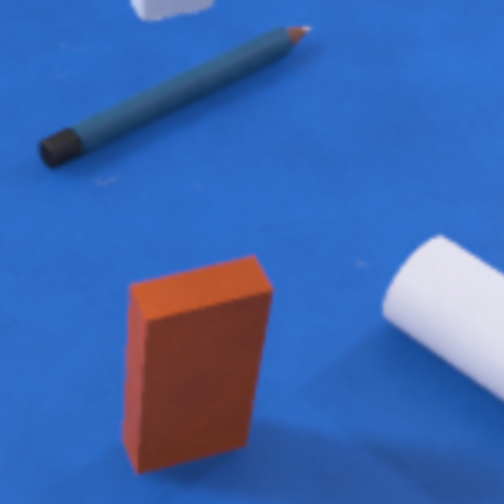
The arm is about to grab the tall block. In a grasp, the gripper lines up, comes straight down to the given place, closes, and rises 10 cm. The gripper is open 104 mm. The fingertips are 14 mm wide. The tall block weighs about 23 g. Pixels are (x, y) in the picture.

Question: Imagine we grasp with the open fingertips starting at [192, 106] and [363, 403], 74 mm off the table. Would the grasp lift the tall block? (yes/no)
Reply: no
